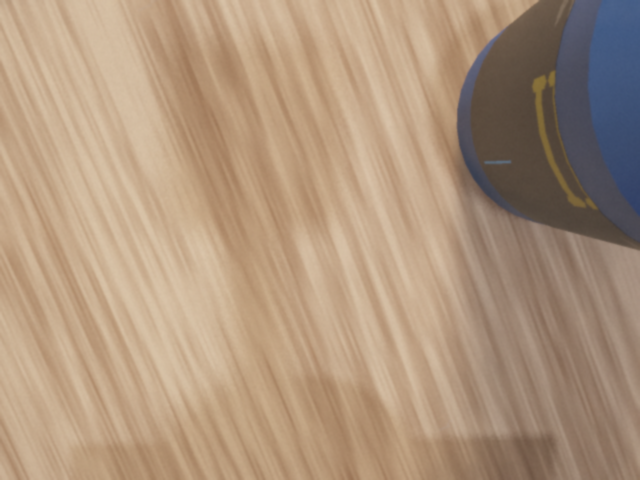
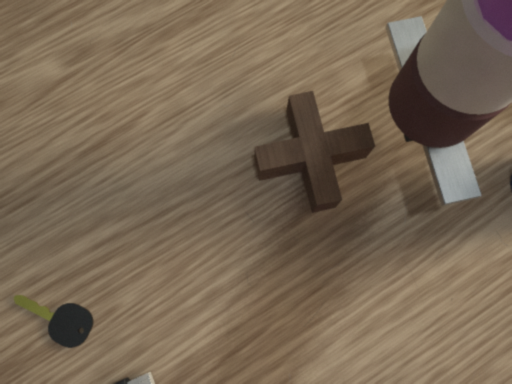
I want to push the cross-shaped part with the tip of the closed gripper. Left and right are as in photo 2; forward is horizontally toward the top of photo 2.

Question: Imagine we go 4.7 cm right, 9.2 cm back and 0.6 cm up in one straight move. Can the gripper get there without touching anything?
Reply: Yes
